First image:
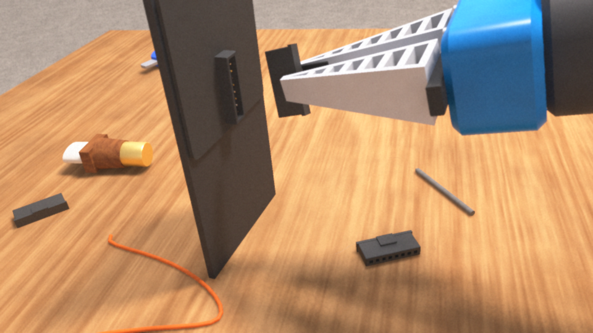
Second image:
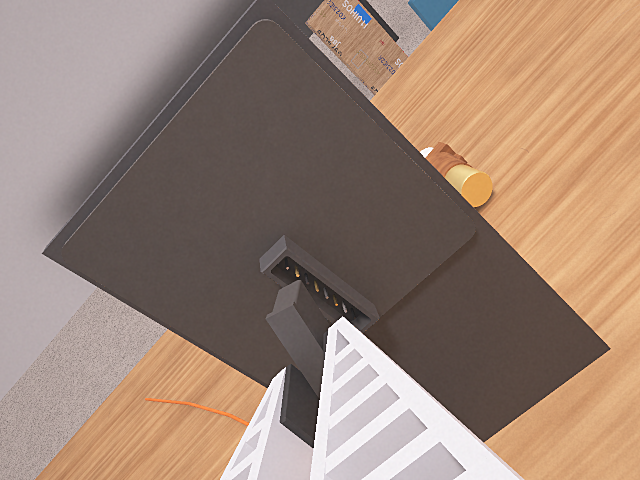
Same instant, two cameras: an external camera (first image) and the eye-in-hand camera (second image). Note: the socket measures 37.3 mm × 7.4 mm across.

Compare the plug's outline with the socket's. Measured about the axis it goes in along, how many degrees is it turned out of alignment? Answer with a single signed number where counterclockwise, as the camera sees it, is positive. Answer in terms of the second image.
-15 degrees

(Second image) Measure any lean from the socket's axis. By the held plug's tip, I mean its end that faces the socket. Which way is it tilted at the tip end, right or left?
right

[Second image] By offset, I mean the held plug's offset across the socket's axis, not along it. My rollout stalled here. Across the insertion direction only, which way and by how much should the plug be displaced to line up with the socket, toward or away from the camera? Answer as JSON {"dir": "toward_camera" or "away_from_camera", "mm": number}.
{"dir": "away_from_camera", "mm": 3.9}

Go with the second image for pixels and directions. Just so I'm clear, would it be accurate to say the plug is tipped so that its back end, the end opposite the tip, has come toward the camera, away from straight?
Yes

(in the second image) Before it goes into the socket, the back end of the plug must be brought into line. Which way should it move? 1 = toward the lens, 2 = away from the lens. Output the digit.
2

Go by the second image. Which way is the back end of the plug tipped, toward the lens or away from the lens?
Toward the lens

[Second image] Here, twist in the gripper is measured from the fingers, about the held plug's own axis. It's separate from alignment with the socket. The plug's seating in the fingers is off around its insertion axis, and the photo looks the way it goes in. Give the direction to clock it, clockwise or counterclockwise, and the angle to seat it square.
counterclockwise, 16°

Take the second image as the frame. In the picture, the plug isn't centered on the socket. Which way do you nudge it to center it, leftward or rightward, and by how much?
Rightward, 2.4 mm
